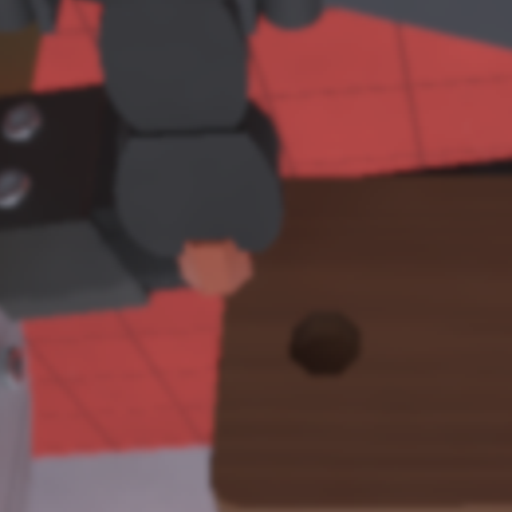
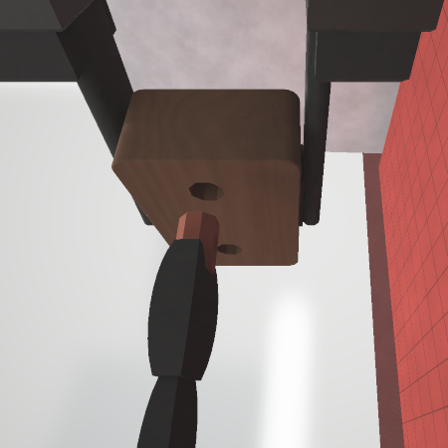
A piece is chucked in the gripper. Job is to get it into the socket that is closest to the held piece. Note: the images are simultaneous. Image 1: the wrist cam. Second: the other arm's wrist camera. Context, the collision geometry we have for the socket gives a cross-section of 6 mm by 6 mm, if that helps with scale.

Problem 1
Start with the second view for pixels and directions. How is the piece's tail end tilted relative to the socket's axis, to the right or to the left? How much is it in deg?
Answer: 0.0°

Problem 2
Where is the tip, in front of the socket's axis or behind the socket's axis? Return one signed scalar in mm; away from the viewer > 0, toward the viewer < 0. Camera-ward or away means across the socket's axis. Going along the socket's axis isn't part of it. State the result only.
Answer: -9

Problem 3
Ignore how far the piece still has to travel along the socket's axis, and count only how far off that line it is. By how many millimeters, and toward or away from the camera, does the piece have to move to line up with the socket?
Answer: 9 mm away from the camera.
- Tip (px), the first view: (218, 265)
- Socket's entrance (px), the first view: (325, 343)
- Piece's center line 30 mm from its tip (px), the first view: (173, 40)
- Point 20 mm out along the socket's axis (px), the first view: (315, 225)
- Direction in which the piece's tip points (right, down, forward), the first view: [-0.01, 0.63, 0.78]
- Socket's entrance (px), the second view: (206, 191)
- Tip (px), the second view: (200, 220)
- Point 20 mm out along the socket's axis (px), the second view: (192, 301)
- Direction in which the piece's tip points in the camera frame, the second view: [0.00, -0.88, 0.47]
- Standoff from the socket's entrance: 10 mm
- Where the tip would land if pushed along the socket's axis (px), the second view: (207, 164)
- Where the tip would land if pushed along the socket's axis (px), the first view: (229, 322)
